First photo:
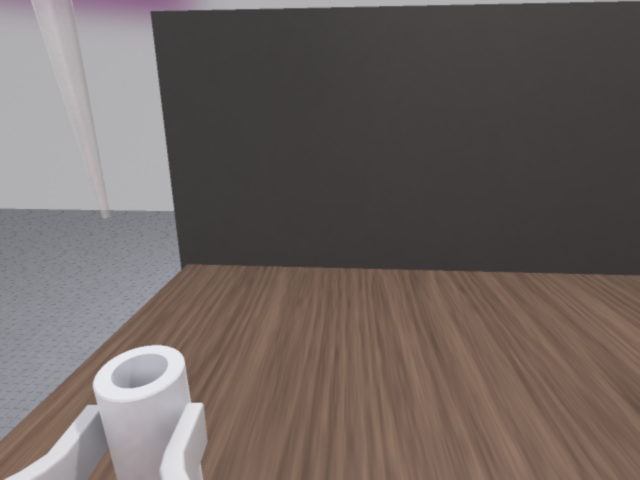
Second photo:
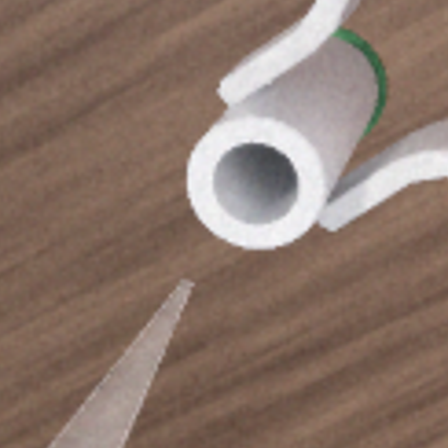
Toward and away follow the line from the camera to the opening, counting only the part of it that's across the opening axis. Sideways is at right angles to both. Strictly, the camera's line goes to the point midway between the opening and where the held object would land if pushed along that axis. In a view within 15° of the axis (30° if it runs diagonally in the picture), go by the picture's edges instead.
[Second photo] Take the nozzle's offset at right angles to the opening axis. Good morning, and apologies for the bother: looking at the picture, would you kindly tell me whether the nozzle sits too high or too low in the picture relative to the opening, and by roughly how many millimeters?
Too high, by 1.9 mm
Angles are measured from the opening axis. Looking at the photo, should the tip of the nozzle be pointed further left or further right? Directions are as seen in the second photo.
It should be pointed further right.
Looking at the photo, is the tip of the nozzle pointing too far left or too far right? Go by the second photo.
It's pointing too far left.
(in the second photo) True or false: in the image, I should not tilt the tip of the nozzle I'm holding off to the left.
True
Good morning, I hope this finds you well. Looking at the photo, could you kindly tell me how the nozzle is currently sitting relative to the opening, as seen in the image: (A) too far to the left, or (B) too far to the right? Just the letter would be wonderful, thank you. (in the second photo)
B
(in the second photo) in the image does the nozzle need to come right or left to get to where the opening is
left
